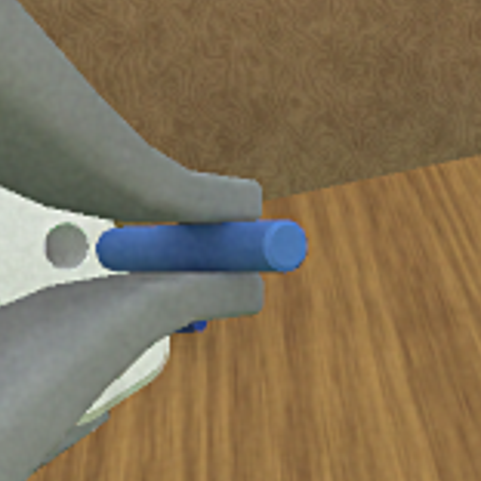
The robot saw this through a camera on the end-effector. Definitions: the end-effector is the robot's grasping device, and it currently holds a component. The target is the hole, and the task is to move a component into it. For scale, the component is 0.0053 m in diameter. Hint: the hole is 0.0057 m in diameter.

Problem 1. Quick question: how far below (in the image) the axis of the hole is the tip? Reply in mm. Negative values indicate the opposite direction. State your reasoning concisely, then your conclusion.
Tip at x=114, y=250, hole at x=67, y=246
Gap along the axis ≈ 9.6 mm
Pushed straight in, it lands at x=76, y=248
Its miss has a component of 1.7 px toward the bottom of the picture
Scale that way ≈ 8.09 px/mm
Offset = 1.7 / 8.09 = 0.2 mm
Answer: 0.2
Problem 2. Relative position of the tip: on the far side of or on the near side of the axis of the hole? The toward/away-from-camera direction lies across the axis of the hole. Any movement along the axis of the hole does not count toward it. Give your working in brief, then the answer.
Tip at x=114, y=250, hole at x=67, y=246
Gap along the axis ≈ 9.6 mm
Pushed straight in, it lands at x=76, y=248
Its miss has a component of 8.6 px to the far side
Scale that way ≈ 7.84 px/mm
Offset = 8.6 / 7.84 = 1.1 mm
Answer: far side
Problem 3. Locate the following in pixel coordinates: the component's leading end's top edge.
x=115, y=232
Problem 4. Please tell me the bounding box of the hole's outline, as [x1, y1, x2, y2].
[45, 224, 89, 269]
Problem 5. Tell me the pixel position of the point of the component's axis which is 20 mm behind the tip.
x=206, y=247
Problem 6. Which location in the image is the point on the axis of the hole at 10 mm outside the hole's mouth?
x=107, y=248
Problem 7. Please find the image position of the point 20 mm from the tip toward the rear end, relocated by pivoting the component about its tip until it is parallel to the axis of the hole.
x=206, y=252
